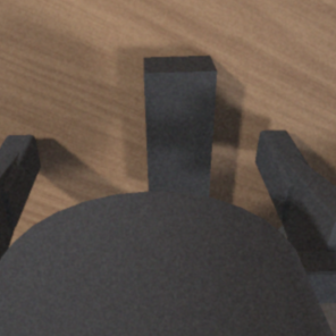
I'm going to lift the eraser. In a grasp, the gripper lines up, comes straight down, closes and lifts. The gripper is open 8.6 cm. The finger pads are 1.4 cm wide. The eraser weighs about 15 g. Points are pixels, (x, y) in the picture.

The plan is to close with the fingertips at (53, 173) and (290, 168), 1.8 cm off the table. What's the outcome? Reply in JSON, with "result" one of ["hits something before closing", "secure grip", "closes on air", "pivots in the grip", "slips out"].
{"result": "closes on air"}
